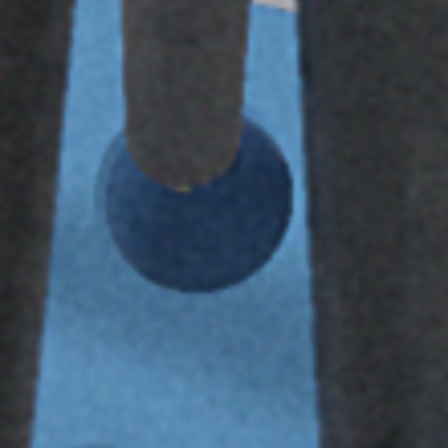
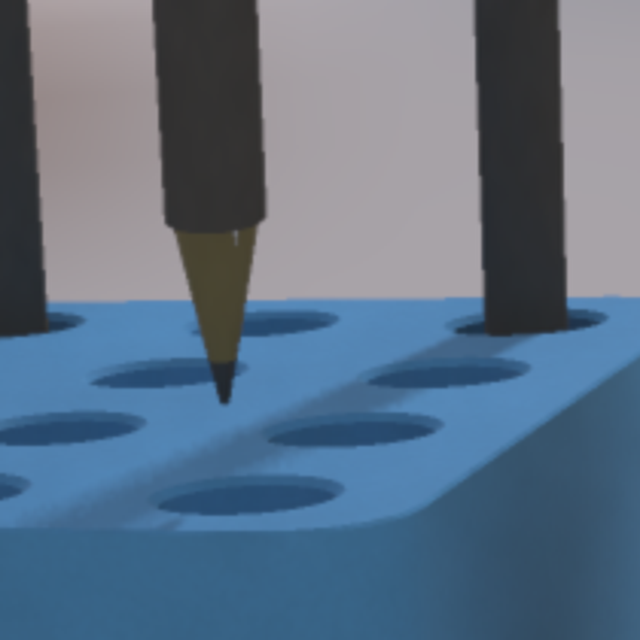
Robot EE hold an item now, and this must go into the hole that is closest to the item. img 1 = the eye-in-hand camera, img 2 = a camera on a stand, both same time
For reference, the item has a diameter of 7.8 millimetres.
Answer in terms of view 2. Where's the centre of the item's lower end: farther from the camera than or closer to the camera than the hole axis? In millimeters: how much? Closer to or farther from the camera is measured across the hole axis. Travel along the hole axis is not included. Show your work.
View 2: lower end at (224, 403), hole at (246, 494)
View 1: lower end at (181, 188), hole at (197, 196)
Let g be the gap along the axis, d the offset away from view 2's camera, and s the offset to the right in view 2
s ≈ -1.3 mm
In view 2 it looks 7.2 mm out along the axis: 0.98 g + 0.2 d = 7.2
In view 1 it looks -0.7 mm across the axis (right is positive): -0.88 d + 0.48 s = -0.7
Solving: g = 7.3 mm, d = 0.1 mm
Answer: farther, 0.1 mm

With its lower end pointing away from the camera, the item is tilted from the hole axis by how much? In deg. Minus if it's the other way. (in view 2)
10
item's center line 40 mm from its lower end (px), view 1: (185, 15)
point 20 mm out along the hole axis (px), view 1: (149, 124)
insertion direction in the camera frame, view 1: [0.19, 0.39, 0.90]
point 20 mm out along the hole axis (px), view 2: (233, 238)
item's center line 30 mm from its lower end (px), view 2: (205, 22)
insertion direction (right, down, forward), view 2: [0.08, 0.96, 0.28]
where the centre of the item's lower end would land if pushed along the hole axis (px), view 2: (229, 495)
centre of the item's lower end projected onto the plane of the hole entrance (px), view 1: (198, 213)

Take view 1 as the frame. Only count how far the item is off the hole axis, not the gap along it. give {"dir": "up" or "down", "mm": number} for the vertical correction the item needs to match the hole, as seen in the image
{"dir": "up", "mm": 1.3}

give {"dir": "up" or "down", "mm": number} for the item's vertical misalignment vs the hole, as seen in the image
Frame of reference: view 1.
{"dir": "down", "mm": 1.3}
